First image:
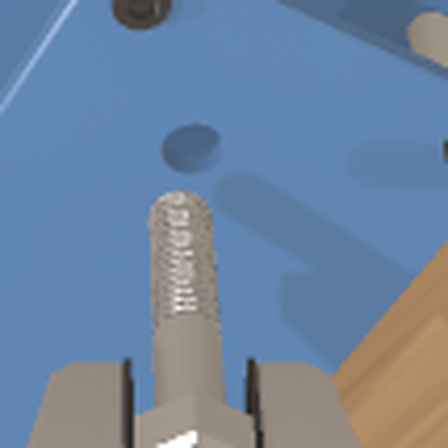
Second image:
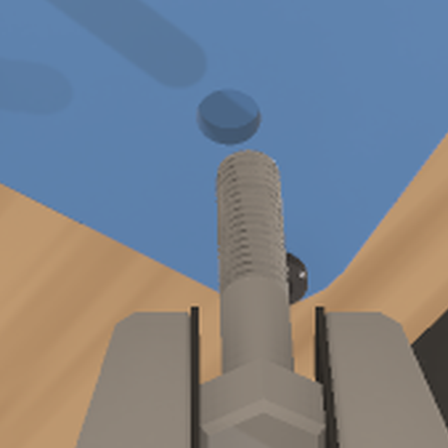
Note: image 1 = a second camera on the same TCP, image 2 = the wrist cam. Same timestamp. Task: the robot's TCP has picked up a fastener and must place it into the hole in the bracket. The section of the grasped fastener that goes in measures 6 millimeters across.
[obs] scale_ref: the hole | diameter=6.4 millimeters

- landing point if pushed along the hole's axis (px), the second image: (248, 116)
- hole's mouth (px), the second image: (228, 117)
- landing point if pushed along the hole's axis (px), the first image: (173, 150)
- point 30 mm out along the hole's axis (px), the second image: (221, 339)
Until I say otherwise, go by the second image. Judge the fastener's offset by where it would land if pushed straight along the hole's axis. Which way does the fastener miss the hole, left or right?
right
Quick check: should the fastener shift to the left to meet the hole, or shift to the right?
It should shift to the left.
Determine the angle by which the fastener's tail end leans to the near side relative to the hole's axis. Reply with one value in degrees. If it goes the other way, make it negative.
-3
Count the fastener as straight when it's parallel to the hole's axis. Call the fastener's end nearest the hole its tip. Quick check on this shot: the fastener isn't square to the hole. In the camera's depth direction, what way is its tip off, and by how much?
Toward the camera, 3°
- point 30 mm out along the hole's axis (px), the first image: (223, 395)
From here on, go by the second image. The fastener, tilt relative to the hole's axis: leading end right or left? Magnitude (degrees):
left, 2°
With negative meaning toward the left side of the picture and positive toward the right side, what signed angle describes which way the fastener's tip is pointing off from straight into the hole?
-2°
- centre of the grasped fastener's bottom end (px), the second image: (247, 173)
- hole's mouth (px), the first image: (193, 149)
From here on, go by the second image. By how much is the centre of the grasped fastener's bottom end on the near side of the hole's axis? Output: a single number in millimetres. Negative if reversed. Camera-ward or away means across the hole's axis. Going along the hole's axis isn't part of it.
0.1
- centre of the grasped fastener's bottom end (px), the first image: (180, 214)
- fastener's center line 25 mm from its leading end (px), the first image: (191, 423)
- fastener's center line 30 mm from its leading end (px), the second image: (261, 443)
